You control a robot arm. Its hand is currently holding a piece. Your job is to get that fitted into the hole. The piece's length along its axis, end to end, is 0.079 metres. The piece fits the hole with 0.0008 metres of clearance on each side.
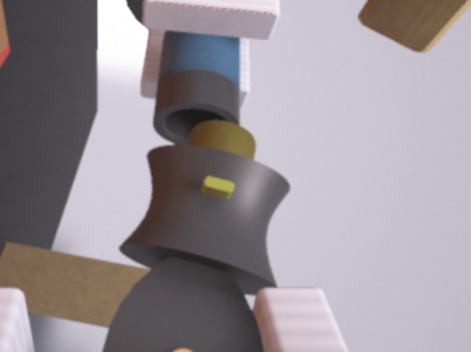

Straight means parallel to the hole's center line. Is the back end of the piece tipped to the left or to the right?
left
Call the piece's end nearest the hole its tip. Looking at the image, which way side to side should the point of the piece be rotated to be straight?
Left
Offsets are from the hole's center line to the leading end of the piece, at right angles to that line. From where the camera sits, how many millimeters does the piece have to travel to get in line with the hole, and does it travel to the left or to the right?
5.1 mm, to the left
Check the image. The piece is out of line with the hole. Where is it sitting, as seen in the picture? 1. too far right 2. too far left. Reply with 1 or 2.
1
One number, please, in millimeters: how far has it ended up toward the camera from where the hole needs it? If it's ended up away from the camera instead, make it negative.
+11.6 mm
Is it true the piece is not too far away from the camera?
Yes
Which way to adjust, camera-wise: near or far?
Far.
